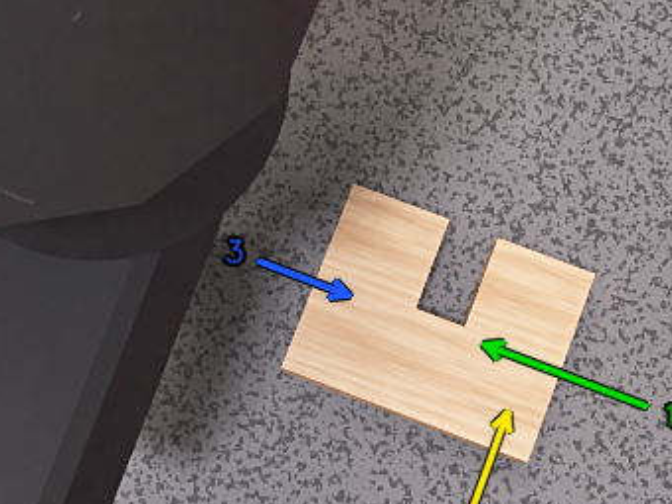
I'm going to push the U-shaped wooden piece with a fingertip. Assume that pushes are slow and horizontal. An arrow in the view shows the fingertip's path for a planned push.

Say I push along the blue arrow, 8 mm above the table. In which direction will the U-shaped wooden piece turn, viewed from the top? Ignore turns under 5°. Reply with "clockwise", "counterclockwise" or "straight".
straight
